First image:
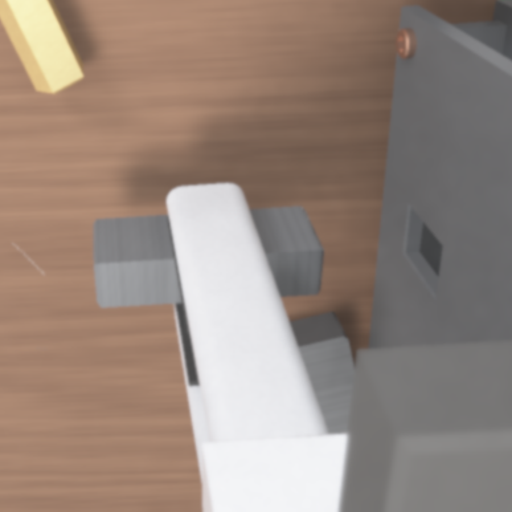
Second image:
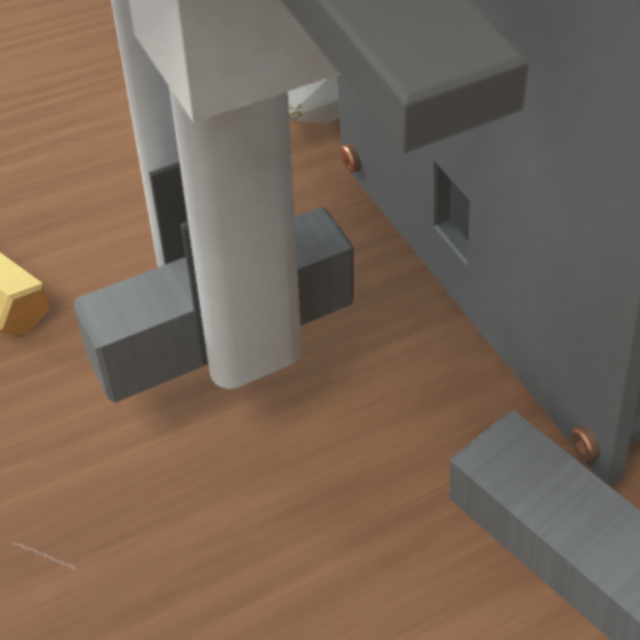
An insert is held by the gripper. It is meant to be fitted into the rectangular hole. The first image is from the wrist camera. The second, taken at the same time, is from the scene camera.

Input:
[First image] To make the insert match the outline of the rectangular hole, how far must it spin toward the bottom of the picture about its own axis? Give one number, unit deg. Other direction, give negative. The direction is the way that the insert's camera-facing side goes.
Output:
-4
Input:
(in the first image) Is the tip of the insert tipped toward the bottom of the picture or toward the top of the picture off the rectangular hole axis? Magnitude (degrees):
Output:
0°
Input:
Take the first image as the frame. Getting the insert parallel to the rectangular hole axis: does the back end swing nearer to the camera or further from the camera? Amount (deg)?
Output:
0°
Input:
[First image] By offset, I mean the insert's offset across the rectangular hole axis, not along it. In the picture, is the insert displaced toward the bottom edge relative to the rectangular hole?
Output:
No
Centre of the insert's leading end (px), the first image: (313, 249)
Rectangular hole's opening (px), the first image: (421, 249)
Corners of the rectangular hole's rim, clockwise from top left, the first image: (408, 206), (441, 246), (434, 296), (403, 252)
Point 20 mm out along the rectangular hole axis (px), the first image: (313, 256)
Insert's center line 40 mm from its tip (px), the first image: (100, 262)
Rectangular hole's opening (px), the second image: (450, 214)
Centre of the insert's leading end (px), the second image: (341, 254)
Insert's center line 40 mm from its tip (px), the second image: (97, 350)
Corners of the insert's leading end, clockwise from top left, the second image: (328, 210), (353, 246), (354, 297), (329, 261)
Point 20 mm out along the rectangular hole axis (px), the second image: (343, 256)
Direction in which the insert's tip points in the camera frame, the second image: [0.83, -0.34, 0.44]
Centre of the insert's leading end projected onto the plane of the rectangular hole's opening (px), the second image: (447, 212)
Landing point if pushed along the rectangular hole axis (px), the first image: (420, 242)
